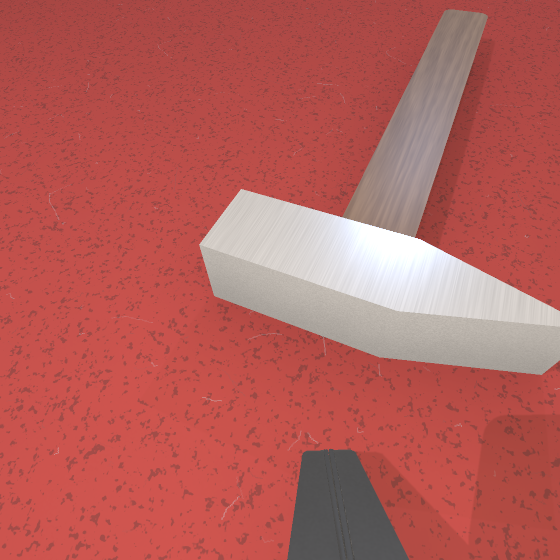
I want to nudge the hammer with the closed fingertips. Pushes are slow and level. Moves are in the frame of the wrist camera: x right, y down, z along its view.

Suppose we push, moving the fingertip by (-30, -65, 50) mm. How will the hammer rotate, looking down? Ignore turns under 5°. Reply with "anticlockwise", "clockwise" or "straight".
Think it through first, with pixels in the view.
The push goes from (328, 455) to (237, 233).
In the view, it goes mostly up.
The center of mass is at (357, 256).
The push's line passes left of the center of mass.
Pushing up, left of the center of mass, turns it clockwise.
Answer: clockwise
